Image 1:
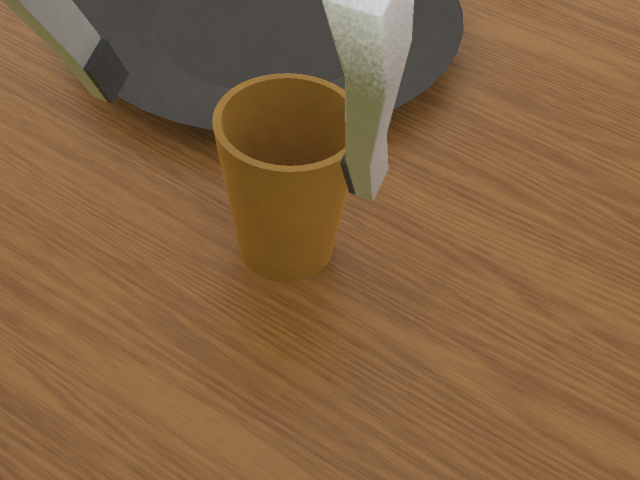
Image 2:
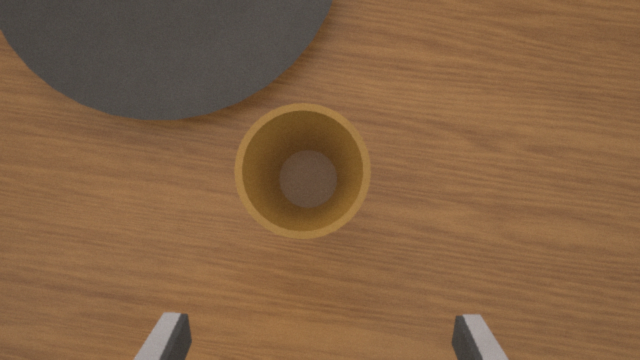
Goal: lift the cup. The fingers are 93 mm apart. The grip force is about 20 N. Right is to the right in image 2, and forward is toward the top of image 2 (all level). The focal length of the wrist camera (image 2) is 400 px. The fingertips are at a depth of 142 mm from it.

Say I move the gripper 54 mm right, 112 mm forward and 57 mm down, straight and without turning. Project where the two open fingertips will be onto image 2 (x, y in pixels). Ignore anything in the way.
(335, 69) and (518, 69)

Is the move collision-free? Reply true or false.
false

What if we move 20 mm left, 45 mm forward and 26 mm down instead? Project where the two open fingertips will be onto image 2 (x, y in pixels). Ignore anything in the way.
(166, 201) and (384, 201)

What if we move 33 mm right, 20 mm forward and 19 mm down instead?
(288, 260) and (518, 262)
